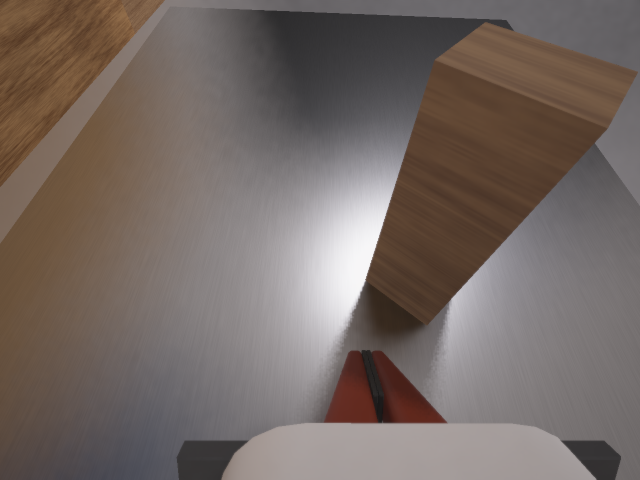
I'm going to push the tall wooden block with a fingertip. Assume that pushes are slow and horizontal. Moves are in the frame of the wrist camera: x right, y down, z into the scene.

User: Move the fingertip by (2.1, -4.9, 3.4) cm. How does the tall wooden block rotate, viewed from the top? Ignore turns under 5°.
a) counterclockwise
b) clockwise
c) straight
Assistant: b

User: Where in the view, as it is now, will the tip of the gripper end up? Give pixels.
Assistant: (395, 250)

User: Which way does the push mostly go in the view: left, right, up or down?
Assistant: up

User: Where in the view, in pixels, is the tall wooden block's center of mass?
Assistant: (448, 216)

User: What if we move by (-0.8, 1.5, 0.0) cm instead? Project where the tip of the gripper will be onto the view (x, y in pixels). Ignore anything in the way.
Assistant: (346, 395)

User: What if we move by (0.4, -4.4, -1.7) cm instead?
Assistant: (382, 265)

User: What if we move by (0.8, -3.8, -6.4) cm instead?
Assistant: (437, 308)

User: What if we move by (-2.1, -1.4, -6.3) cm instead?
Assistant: (313, 407)
